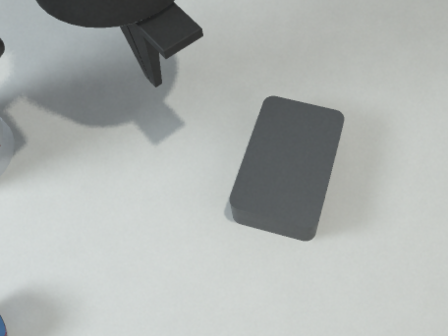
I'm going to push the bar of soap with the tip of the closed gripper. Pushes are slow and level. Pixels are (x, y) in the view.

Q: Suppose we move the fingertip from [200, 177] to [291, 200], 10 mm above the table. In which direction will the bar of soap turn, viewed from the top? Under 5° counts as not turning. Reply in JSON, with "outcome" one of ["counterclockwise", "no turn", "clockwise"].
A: {"outcome": "counterclockwise"}
